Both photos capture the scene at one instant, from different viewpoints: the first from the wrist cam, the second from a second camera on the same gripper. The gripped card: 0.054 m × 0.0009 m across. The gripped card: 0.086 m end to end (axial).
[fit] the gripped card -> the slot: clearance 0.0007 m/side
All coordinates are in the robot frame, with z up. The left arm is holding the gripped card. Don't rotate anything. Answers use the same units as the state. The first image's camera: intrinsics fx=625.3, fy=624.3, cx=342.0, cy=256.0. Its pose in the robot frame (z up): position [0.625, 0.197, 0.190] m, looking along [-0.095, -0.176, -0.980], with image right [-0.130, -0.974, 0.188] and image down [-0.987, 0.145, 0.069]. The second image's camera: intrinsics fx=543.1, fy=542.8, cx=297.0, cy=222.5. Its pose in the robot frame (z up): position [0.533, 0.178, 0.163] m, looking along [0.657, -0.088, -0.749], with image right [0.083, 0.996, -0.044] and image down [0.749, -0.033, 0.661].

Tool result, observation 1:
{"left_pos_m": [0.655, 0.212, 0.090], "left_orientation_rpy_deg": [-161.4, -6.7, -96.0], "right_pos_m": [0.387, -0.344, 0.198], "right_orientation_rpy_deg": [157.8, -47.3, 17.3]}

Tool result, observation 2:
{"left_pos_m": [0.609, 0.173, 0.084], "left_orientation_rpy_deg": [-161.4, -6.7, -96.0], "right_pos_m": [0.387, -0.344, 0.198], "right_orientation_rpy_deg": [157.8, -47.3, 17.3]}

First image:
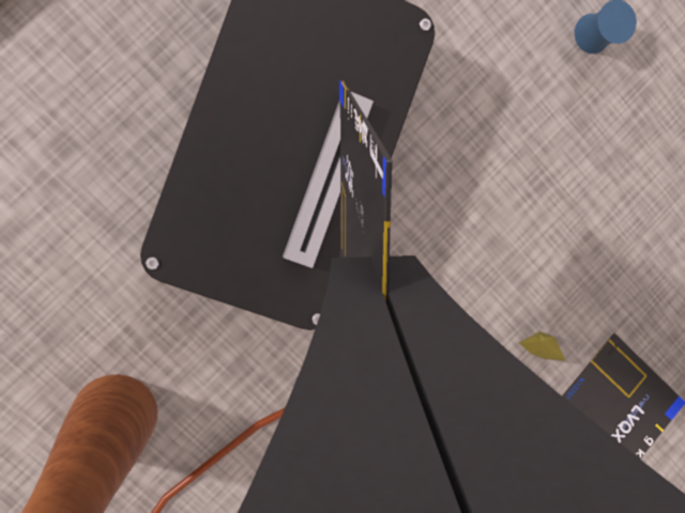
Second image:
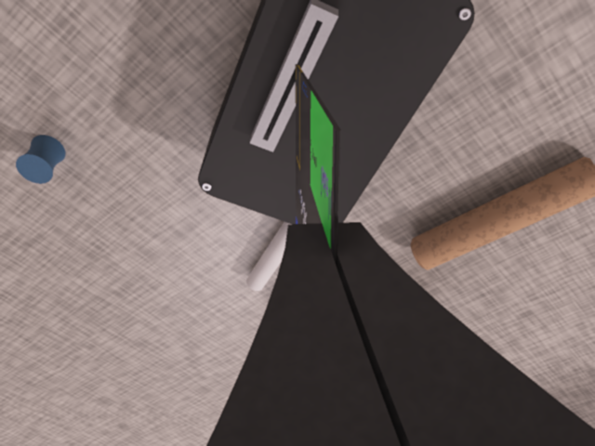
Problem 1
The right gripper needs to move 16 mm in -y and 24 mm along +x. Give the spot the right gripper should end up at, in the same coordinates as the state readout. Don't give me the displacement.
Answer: [0.411, -0.360, 0.198]

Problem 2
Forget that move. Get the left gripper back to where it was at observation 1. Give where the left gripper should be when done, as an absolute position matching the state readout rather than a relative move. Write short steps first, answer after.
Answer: Now at [0.609, 0.173, 0.084]
Move by [0.046, 0.039, 0.006]
x: 0.609 + 0.046 = 0.655
y: 0.173 + 0.039 = 0.212
z: 0.084 + 0.006 = 0.090
So: [0.655, 0.212, 0.090]
